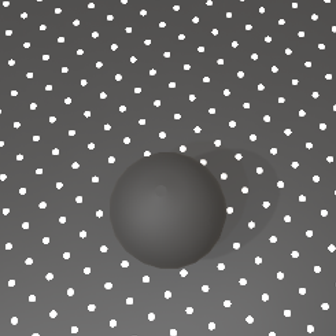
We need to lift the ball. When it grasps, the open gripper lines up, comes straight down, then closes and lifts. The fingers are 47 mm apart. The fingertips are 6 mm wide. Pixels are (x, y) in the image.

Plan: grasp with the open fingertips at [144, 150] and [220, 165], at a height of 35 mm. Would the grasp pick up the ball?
No.
